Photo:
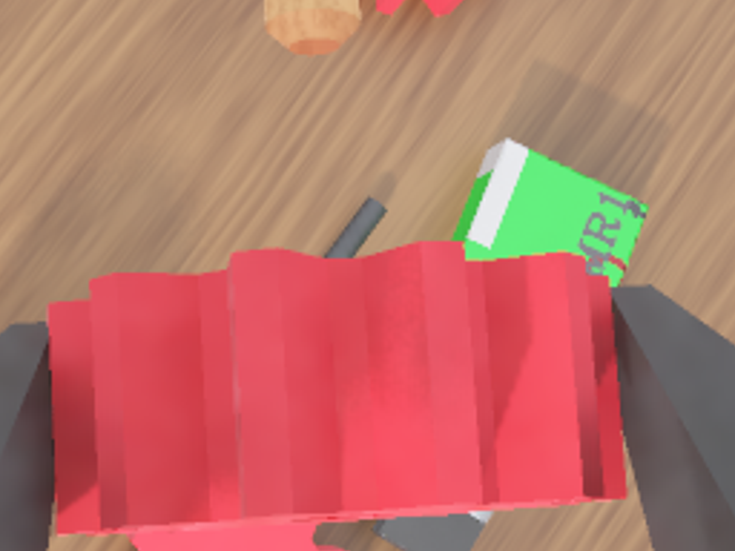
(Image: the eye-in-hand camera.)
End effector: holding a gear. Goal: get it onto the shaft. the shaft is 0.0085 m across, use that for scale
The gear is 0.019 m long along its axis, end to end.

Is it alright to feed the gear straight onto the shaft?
Yes. It's lined up and straight, so guide it straight on.
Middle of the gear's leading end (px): [329, 298]
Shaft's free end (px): [314, 46]
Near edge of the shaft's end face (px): [313, 38]
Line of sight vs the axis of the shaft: 71.1°
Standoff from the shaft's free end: 22.8 mm
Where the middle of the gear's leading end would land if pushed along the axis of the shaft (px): [314, 46]
